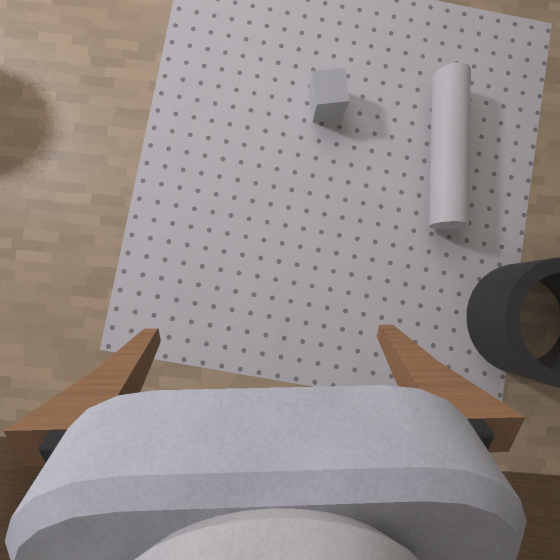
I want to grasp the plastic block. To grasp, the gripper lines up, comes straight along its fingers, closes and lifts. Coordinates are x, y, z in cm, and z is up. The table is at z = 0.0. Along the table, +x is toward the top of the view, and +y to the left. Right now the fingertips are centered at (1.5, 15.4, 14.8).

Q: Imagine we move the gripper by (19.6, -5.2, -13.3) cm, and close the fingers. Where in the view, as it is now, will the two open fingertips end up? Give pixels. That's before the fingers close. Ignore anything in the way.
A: (277, 88) and (383, 89)

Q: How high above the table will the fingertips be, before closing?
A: 1.5 cm

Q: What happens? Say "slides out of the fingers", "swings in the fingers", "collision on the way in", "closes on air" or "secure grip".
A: secure grip

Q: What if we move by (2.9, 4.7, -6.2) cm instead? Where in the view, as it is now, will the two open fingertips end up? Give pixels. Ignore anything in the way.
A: (116, 276) and (267, 274)

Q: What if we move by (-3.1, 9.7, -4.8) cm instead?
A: (8, 382) and (177, 378)
